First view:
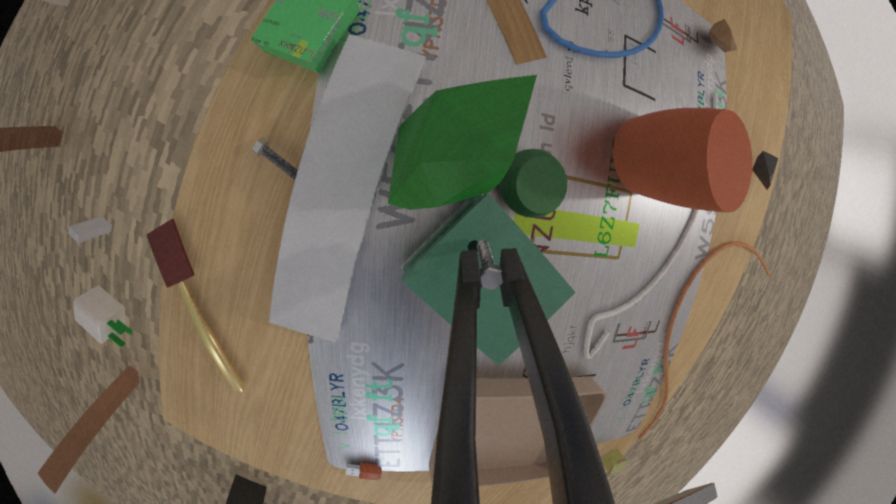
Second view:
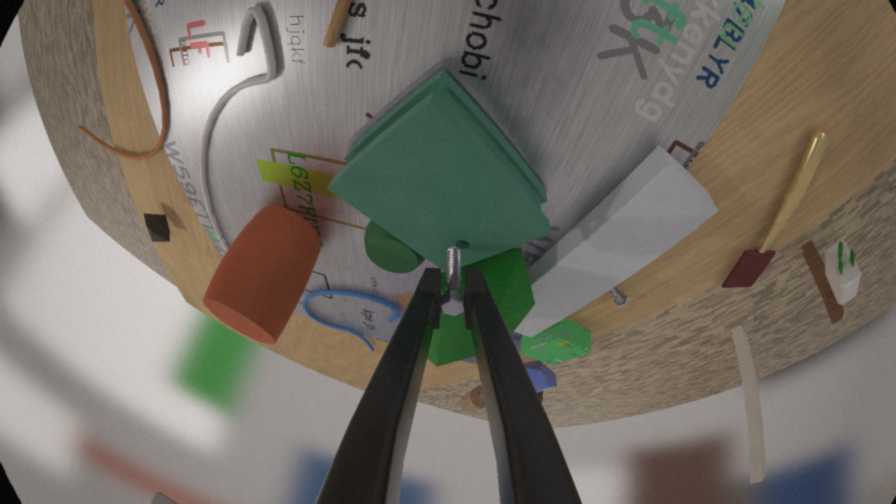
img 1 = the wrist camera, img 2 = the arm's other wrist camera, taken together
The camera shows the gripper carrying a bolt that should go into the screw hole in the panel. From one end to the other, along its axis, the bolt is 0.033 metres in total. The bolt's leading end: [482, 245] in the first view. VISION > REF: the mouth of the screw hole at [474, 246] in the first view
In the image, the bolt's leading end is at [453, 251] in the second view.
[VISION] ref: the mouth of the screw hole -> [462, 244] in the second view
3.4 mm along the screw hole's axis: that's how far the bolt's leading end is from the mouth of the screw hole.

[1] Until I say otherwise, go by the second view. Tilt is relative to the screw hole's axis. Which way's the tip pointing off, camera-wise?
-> Away from the camera.
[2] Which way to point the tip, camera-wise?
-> Toward the camera.
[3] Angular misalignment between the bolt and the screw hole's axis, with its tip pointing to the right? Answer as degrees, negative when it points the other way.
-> -5
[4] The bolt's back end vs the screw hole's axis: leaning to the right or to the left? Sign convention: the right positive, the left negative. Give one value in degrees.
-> +5
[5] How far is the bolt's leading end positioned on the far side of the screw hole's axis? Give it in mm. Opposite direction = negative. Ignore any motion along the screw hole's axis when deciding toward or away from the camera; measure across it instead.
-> +1.5
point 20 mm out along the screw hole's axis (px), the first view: [482, 255]
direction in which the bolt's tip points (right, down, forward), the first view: [-0.03, -0.44, 0.90]
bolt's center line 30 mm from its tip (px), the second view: [452, 302]
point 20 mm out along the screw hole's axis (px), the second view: [457, 282]
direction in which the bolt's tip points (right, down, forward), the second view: [0.01, -0.66, 0.75]
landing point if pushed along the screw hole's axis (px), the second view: [454, 245]
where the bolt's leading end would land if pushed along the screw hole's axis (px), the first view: [481, 243]
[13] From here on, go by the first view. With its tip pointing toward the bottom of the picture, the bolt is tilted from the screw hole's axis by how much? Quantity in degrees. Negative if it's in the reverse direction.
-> -14
